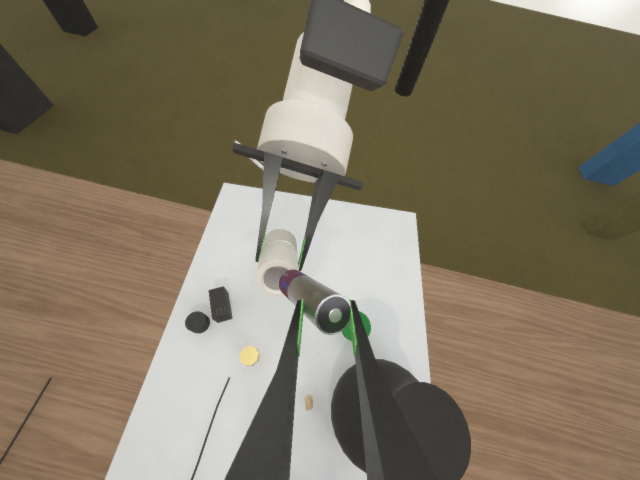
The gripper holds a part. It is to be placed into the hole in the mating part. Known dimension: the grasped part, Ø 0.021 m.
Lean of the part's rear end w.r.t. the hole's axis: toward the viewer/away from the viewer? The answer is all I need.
Toward

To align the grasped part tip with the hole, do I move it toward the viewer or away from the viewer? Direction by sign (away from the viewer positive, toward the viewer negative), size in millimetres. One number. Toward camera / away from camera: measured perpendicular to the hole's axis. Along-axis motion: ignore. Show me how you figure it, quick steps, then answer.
Tip at [292, 282], hole at [277, 280]
Gap along the axis ≈ 5.3 mm
Pushed straight in, it lands at [292, 278]
Its miss has a component of 1.5 px toward the viewer
Scale that way ≈ 1.06 px/mm
Offset = 1.5 / 1.06 = 1.4 mm
Final answer: 1.4

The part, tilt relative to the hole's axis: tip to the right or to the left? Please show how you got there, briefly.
Tip at [292, 282]
50 mm back along its center line: [318, 302]
If it were straight, that would be at [293, 333]
The difference has a component of 24.1 px to the right
At about 1.72 px/mm, that's 24.1 / 1.72 = 14.0 mm
Its rear end leans asin(14.0 / 50) = 16° that way, so its tip points to the left
Final answer: Left
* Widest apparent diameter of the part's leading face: 28 px
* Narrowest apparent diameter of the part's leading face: 25 px
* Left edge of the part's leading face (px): [278, 283]
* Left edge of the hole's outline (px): [263, 280]
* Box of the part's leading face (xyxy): [278, 269, 305, 296]
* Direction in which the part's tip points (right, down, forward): [-0.41, -0.10, 0.91]
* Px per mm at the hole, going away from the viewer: 1.1
